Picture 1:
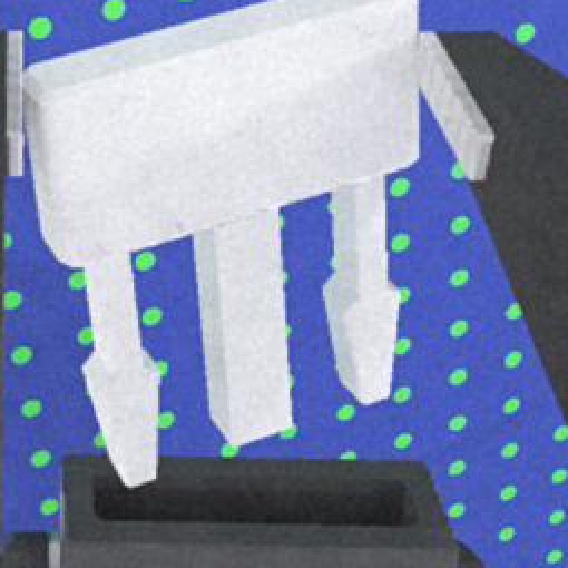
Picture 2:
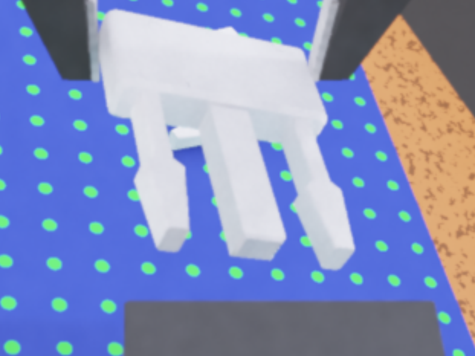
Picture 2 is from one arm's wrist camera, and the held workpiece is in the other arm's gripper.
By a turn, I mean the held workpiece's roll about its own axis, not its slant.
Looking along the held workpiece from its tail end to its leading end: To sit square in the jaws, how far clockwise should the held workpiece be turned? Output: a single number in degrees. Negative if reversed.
18.7
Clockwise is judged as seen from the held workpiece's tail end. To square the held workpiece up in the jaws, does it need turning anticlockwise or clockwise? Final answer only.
Clockwise
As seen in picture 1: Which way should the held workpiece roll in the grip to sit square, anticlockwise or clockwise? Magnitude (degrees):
Clockwise, 18.7°
